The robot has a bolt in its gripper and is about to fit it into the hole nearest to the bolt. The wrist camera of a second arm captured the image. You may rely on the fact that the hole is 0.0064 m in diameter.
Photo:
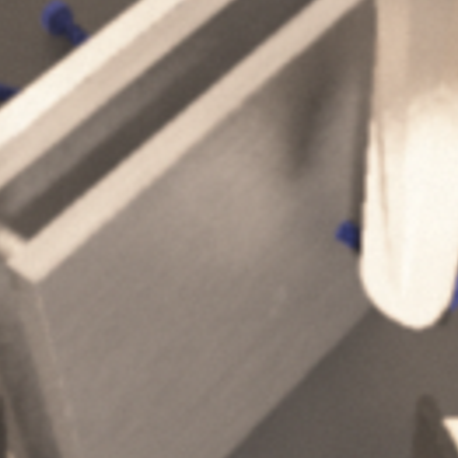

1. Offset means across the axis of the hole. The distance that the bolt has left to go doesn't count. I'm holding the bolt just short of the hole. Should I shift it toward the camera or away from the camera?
I should shift it away from the camera.
